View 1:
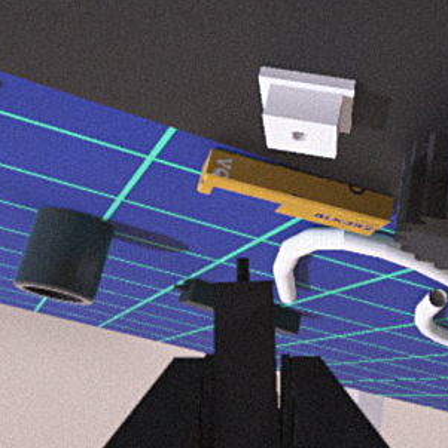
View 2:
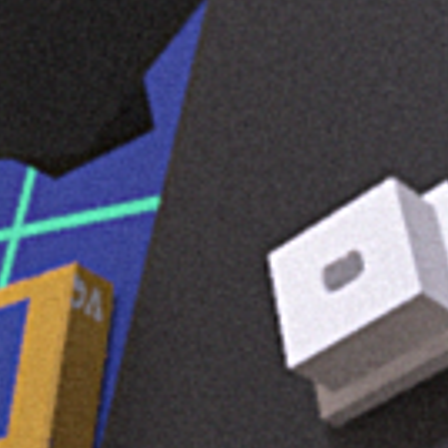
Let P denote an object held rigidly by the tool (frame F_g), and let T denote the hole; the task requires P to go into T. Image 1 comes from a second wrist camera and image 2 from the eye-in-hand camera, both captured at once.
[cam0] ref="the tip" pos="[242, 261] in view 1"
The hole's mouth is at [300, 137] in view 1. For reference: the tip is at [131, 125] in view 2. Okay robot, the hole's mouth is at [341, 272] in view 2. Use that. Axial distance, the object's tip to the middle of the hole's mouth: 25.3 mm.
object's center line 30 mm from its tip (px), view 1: [246, 433]
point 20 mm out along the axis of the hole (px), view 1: [280, 235]
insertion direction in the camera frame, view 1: [0.19, -0.90, 0.40]
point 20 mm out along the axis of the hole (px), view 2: [201, 185]
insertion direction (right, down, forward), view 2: [0.75, 0.44, 0.50]
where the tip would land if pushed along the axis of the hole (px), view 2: [307, 236]
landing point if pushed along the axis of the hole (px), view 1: [269, 138]
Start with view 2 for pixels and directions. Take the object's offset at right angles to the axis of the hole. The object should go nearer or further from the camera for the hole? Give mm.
Nearer, 6.9 mm.
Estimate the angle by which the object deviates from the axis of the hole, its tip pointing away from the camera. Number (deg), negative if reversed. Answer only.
15.4
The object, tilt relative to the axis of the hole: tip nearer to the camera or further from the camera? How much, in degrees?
further, 15.4°
